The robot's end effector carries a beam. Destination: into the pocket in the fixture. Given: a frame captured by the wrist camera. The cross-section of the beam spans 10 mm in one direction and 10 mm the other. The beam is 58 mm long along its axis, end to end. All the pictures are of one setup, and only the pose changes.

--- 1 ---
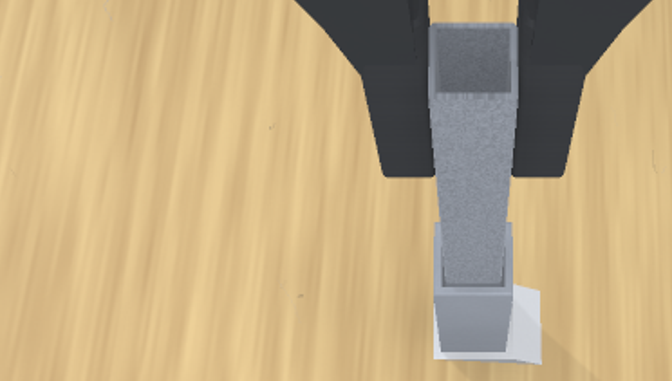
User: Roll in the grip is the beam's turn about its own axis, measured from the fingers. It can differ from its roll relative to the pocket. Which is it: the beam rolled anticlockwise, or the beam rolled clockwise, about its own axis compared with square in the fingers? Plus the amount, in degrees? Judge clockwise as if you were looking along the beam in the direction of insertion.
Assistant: 0 degrees
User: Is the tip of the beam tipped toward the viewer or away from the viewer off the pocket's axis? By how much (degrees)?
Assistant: 0 degrees
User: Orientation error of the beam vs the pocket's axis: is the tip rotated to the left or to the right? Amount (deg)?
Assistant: 0 degrees
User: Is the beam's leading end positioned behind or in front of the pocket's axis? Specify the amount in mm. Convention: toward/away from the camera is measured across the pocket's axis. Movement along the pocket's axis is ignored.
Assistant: 0 mm
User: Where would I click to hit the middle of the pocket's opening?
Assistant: [473, 257]

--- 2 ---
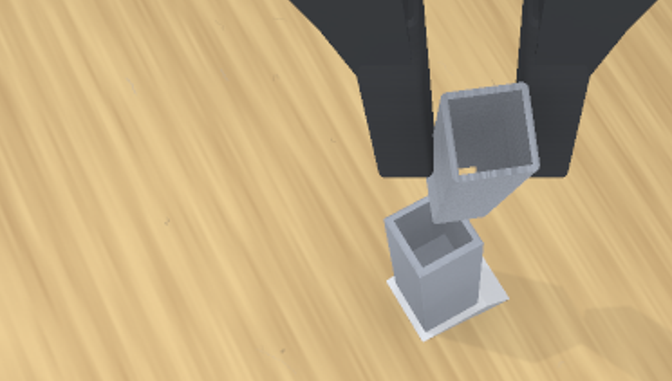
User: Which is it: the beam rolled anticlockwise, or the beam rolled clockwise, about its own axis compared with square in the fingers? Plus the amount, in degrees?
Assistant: 9 degrees anticlockwise
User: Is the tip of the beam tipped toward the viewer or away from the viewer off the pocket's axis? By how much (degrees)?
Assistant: 19 degrees away
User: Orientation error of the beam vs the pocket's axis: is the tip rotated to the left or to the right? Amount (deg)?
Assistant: 3 degrees left
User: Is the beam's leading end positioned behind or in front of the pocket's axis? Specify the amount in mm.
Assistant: 2 mm behind
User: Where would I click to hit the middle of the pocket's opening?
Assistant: [433, 230]

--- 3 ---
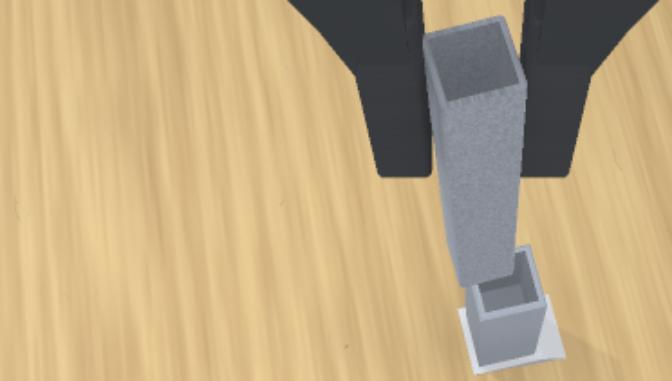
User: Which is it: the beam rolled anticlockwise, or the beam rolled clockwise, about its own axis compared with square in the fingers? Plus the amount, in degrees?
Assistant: 16 degrees anticlockwise
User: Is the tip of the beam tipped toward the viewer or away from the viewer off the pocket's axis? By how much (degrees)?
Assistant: 0 degrees
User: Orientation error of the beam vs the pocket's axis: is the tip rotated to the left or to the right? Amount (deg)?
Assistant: 1 degree right
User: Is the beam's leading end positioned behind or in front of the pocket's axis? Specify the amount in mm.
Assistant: 4 mm in front
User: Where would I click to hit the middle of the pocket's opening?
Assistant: [505, 281]

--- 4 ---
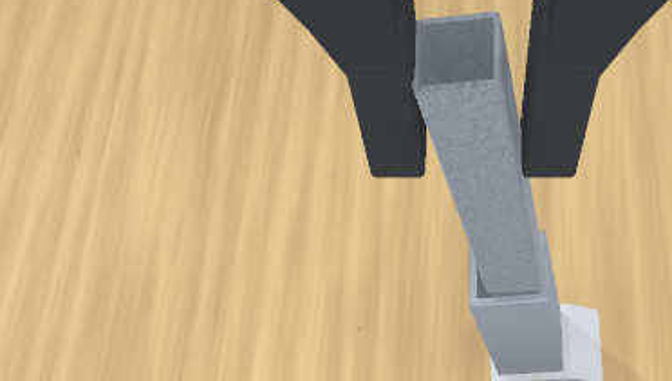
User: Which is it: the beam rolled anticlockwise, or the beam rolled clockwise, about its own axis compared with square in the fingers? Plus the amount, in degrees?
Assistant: 0 degrees
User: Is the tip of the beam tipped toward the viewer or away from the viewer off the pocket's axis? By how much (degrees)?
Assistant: 2 degrees away
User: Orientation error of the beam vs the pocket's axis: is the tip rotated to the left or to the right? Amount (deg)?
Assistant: 0 degrees
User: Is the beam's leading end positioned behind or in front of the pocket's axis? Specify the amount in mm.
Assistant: 1 mm in front
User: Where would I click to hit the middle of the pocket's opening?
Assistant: [507, 267]

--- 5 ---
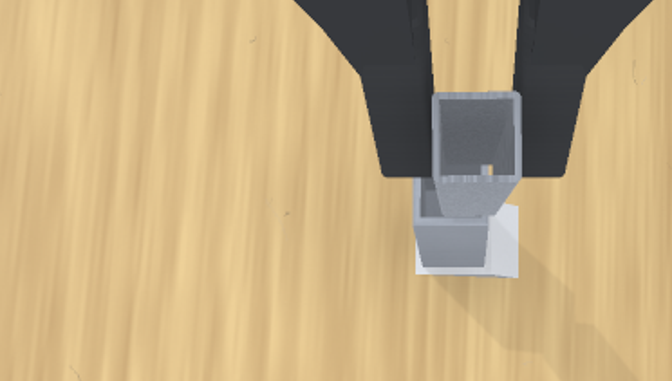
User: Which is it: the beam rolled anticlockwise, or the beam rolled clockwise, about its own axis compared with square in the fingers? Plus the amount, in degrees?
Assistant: 1 degree anticlockwise
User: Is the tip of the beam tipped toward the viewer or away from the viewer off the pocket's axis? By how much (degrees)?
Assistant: 12 degrees away
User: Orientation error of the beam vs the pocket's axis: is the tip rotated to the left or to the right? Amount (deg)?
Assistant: 0 degrees
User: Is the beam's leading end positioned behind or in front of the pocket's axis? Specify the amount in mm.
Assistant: 2 mm in front
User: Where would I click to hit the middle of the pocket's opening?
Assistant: [450, 188]

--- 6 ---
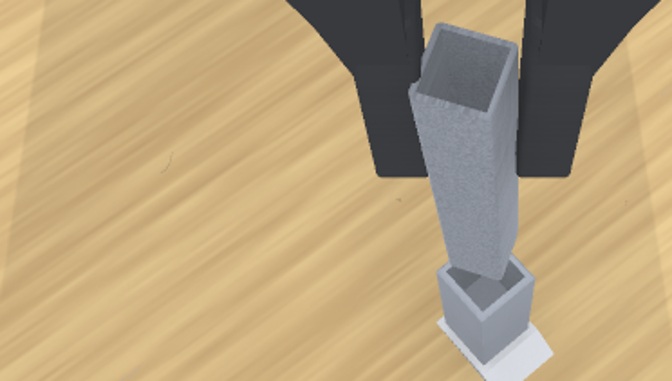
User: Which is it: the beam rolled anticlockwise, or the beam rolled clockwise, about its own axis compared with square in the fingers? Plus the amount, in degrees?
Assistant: 19 degrees clockwise
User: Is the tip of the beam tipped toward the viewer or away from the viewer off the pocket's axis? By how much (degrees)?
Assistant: 2 degrees away
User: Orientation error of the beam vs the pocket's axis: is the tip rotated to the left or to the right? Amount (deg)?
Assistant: 2 degrees right
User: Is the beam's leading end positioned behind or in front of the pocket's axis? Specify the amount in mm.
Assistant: 2 mm in front
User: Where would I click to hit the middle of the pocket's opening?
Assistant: [485, 273]

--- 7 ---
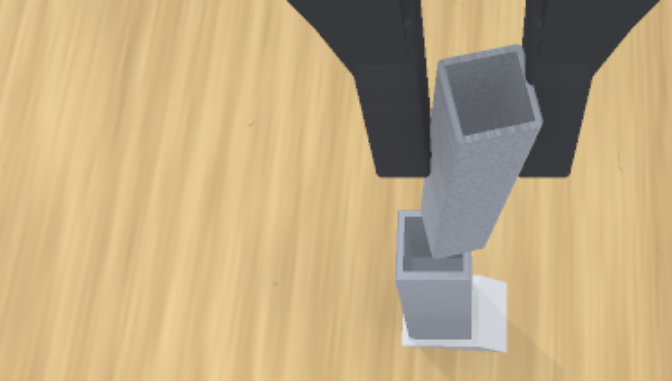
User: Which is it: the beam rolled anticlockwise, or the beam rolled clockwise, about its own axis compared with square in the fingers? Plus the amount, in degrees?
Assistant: 15 degrees anticlockwise
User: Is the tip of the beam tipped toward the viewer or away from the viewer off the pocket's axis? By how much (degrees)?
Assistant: 11 degrees away
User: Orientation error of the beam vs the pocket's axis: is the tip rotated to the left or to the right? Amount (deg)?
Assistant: 5 degrees left
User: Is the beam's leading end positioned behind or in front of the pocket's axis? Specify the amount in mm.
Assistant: 0 mm
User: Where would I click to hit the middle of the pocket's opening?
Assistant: [433, 243]

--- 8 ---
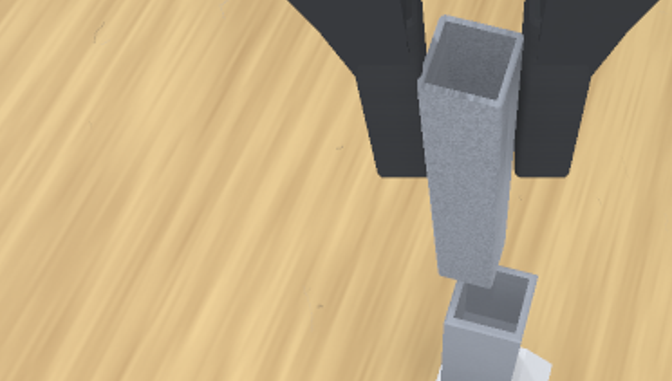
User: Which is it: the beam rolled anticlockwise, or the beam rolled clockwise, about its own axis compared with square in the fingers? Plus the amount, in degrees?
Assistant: 16 degrees clockwise
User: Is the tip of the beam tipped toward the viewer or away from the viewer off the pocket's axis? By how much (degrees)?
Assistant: 8 degrees away
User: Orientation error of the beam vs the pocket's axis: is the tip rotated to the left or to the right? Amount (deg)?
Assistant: 2 degrees right
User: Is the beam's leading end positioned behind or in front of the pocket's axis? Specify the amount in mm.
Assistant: 6 mm behind
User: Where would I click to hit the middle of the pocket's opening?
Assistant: [492, 298]
